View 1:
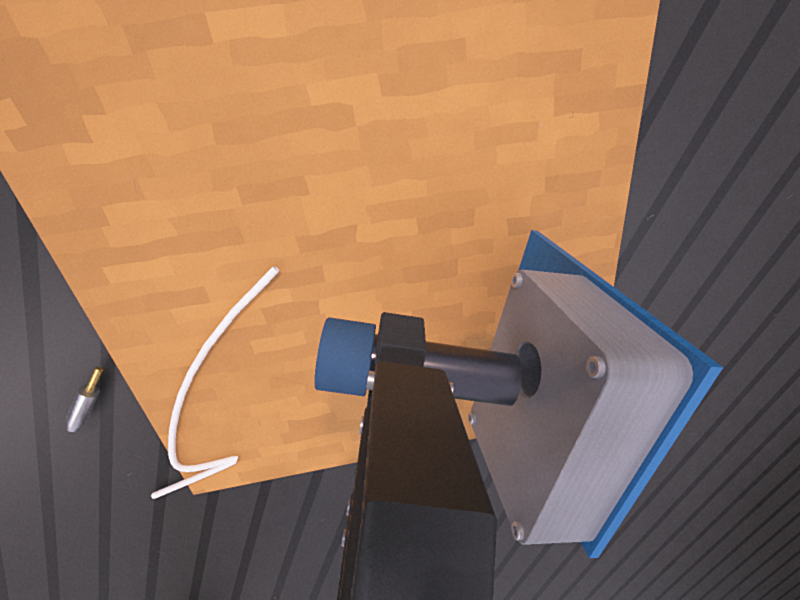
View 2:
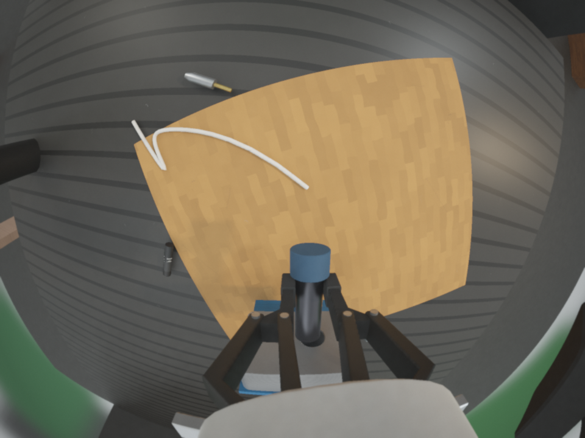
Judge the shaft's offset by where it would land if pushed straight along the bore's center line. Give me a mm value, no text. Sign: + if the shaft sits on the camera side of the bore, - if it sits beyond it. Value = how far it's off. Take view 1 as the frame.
-1
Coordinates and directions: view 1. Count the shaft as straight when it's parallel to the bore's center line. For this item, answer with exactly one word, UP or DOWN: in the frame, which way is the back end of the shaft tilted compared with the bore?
UP
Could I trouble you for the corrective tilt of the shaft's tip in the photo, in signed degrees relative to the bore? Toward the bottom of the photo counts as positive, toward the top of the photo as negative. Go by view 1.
-5°
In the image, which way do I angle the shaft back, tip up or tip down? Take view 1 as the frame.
Tip up
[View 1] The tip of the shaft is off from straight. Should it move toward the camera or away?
away
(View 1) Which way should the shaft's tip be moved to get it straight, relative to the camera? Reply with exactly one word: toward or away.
away
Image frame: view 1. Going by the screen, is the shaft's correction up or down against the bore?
The correction is up on the screen.
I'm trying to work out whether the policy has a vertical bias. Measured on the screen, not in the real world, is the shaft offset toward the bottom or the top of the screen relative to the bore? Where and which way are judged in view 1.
Bottom
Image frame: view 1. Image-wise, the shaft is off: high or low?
Low
